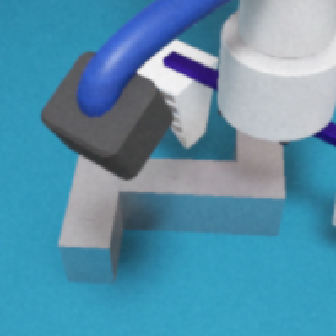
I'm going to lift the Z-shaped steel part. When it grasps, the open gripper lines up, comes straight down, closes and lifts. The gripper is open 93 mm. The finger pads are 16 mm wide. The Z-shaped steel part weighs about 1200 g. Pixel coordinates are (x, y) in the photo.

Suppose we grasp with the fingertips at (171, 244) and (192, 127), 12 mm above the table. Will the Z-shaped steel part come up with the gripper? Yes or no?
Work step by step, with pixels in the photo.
Way in: clear.
The fingers overlap it by 20 mm from their tips.
Width at the pads: 25 mm
Once gripped, the pads press on it head-on.
Weight: about 1200 g
Center of mass: (178, 196), 1 mm horizontally from the middle of where it's gripped
The pads can hold that.
Answer: Yes
